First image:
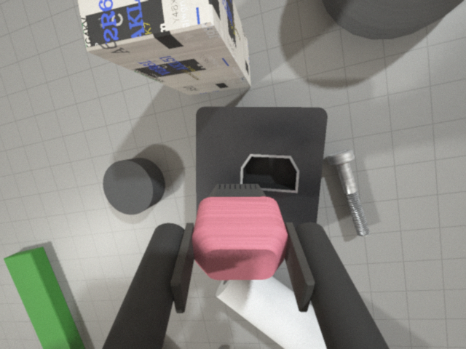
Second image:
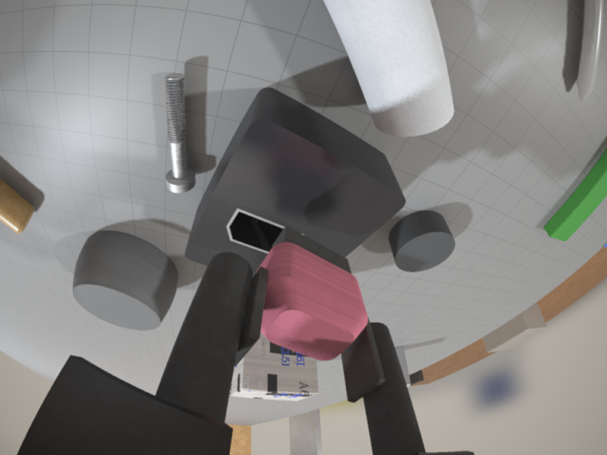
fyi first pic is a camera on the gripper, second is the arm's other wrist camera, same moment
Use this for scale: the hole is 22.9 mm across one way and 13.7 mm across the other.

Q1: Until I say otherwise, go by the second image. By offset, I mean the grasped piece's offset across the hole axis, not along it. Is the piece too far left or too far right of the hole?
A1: right

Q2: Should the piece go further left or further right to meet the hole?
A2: left

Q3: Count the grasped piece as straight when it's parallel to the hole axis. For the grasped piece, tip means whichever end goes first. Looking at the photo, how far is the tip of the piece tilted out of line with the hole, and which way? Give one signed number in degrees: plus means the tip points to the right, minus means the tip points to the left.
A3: 2°

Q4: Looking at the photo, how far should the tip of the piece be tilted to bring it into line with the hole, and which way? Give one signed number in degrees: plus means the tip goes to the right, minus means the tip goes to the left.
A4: -2°

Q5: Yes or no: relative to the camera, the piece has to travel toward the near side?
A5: No

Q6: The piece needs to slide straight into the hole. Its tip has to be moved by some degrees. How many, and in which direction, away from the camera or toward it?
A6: 21 degrees, toward the camera.

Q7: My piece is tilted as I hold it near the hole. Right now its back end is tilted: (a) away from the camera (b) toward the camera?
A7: b
